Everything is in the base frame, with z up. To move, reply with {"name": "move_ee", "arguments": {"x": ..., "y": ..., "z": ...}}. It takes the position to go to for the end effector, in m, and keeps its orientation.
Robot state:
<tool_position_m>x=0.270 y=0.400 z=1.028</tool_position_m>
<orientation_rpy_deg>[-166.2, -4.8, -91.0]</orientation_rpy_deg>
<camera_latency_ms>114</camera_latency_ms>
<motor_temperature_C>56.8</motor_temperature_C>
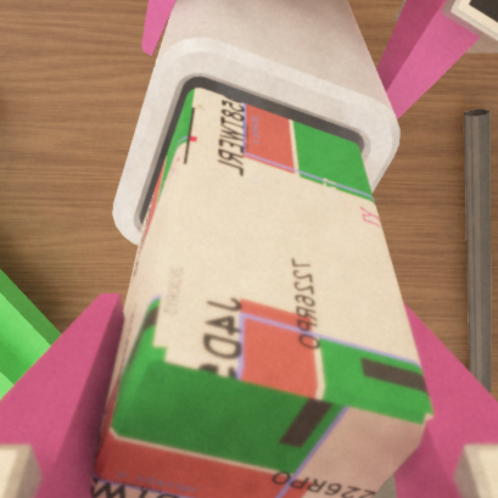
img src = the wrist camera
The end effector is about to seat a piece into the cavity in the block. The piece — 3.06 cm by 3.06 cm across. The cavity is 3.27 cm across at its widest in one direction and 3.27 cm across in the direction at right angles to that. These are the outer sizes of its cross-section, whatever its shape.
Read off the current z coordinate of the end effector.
1.028
